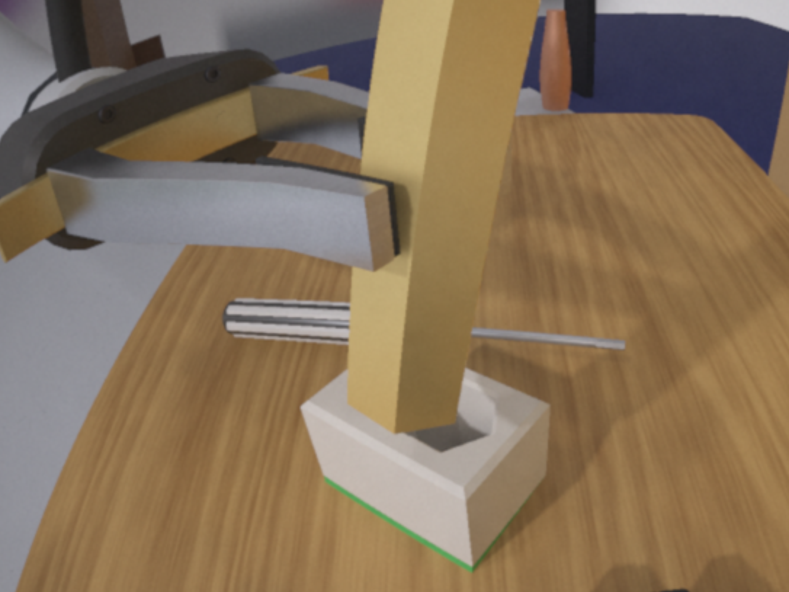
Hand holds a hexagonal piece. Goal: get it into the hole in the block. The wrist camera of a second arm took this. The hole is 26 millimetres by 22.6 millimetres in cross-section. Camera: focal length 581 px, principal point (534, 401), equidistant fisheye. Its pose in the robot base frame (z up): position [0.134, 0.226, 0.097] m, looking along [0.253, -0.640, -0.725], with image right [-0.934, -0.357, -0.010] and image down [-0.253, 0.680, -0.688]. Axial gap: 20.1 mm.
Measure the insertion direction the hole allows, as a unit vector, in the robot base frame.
[0.01, 0.07, -1.00]

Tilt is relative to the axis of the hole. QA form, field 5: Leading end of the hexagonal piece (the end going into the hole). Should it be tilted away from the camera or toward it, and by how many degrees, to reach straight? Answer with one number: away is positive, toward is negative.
3°

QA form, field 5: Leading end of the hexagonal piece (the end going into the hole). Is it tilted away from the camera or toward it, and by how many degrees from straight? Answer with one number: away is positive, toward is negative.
-3°

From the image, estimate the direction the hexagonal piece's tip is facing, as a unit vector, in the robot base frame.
[0.15, 0.23, -0.96]

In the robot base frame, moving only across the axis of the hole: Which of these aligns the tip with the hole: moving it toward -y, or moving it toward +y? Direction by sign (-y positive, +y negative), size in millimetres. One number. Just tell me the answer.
17.1

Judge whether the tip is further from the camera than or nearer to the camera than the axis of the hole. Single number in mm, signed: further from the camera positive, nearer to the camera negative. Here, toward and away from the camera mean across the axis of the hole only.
-14.6

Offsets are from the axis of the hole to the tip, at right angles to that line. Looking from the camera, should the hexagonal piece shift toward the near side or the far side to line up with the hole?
Far side

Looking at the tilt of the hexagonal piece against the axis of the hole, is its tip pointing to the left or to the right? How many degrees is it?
11° left

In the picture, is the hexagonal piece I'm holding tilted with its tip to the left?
Yes

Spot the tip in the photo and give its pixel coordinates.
(406, 394)

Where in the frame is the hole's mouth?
(448, 411)

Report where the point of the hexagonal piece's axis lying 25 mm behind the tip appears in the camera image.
(418, 286)

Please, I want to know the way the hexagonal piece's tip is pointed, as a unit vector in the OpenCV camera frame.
[-0.21, 0.78, 0.59]

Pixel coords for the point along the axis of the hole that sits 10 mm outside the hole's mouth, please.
(445, 380)

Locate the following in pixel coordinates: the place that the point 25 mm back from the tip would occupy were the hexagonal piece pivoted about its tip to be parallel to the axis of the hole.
(391, 291)

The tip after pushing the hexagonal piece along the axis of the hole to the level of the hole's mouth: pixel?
(417, 459)
